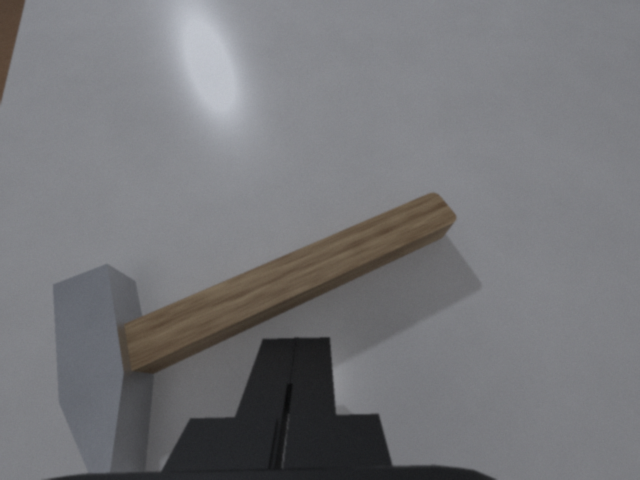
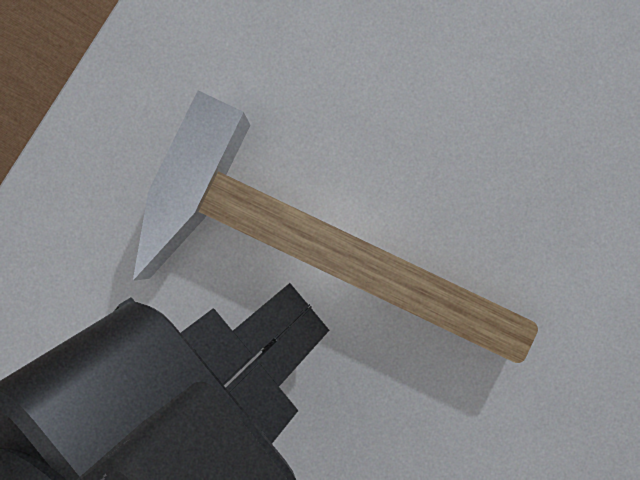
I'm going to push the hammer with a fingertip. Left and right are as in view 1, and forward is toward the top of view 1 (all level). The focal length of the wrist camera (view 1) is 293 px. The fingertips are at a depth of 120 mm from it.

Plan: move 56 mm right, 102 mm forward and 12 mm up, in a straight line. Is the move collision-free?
No
